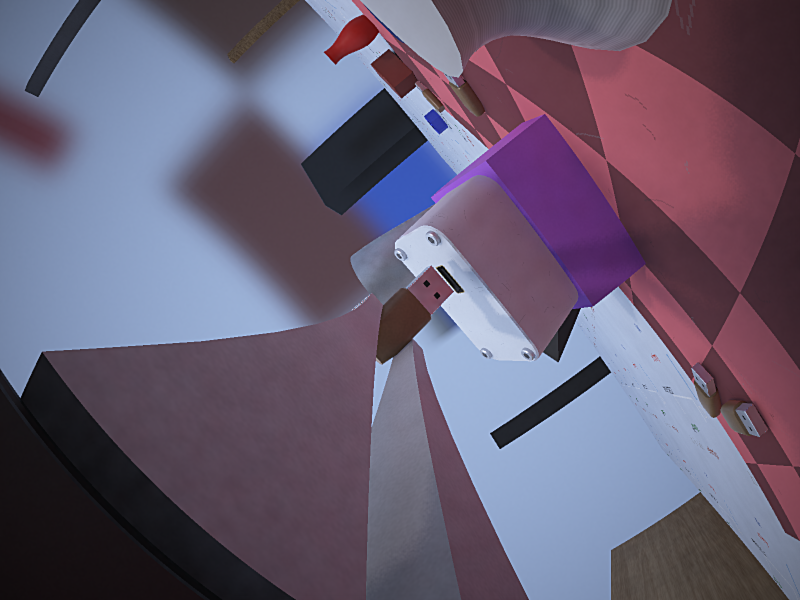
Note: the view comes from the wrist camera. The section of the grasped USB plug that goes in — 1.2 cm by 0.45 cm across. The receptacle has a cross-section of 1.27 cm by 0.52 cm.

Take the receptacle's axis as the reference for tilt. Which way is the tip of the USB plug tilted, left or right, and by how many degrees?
Right, 1.9 degrees

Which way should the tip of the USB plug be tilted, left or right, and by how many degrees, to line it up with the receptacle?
Left, 1.9 degrees

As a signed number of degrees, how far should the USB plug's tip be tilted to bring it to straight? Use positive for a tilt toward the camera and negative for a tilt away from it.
-5.1°

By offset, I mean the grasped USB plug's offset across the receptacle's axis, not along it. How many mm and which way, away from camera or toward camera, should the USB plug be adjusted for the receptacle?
10 mm away from the camera.

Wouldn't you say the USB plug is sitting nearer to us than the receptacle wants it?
Yes
